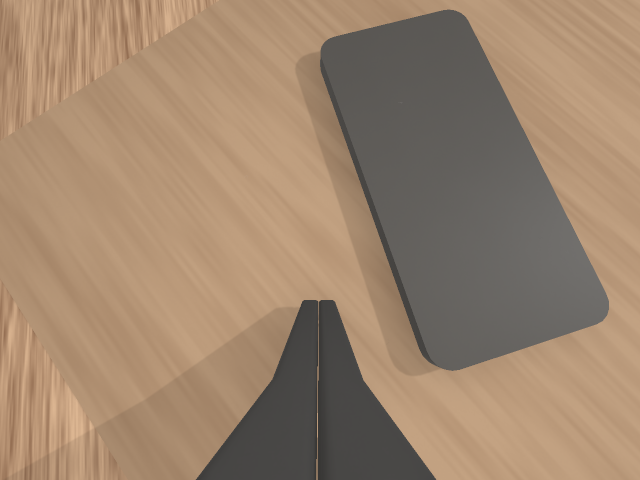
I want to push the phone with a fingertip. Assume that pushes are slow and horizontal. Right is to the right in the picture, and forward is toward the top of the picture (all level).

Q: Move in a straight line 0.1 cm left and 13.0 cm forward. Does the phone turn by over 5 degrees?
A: No
